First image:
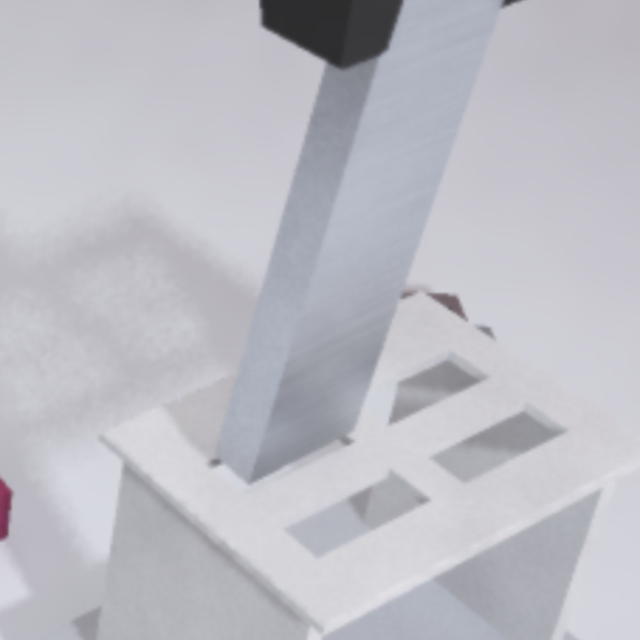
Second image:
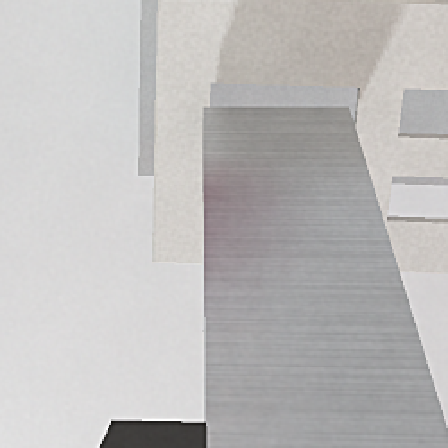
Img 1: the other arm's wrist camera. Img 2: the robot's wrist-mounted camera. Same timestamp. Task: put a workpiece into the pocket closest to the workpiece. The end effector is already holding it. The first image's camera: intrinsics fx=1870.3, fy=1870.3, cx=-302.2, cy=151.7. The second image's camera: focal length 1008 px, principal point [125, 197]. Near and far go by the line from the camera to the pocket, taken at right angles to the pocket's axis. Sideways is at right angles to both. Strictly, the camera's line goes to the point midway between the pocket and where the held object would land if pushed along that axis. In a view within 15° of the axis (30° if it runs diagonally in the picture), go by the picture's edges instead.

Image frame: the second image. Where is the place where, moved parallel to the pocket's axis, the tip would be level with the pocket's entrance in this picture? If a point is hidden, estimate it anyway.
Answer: [273, 118]
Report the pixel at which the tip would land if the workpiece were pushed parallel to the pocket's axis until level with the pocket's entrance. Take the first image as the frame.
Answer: [280, 461]
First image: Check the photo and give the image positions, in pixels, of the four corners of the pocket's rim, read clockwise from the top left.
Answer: [204, 463], [316, 411], [355, 441], [242, 495]
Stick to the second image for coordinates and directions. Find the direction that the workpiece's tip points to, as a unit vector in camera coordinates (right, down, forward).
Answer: [0.06, -0.50, 0.87]
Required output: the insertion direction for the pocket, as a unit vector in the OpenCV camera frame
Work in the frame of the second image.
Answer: [0.07, -0.42, 0.90]
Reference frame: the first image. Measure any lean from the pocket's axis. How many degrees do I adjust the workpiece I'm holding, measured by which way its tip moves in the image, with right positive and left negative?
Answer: 4°
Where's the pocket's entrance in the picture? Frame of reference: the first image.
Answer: [280, 452]
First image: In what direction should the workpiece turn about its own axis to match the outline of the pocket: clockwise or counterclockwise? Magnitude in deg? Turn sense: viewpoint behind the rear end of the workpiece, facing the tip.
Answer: Clockwise, 2°
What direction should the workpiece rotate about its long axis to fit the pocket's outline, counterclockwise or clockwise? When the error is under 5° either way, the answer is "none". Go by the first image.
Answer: none
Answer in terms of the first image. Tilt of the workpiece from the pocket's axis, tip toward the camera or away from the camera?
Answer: Away
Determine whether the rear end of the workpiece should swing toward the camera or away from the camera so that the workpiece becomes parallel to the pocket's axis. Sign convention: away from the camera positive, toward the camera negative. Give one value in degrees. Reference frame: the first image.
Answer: 3
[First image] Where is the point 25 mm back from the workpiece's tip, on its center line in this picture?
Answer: [325, 314]
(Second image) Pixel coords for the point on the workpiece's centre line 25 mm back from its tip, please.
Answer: [287, 211]
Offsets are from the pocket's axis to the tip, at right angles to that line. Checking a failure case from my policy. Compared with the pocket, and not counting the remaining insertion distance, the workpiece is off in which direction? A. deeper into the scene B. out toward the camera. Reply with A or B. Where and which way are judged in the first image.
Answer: B
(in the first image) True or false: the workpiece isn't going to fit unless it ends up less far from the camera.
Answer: False
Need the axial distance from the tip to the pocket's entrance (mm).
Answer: 3.1 mm
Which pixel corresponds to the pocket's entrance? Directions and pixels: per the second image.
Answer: [283, 109]
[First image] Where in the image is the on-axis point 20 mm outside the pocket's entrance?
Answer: [303, 343]
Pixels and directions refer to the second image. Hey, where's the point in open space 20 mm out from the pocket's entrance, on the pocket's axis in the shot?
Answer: [294, 161]
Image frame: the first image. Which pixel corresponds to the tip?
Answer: [283, 445]
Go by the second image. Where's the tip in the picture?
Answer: [274, 125]
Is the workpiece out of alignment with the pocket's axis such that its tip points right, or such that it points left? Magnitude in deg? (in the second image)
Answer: Right, 1°
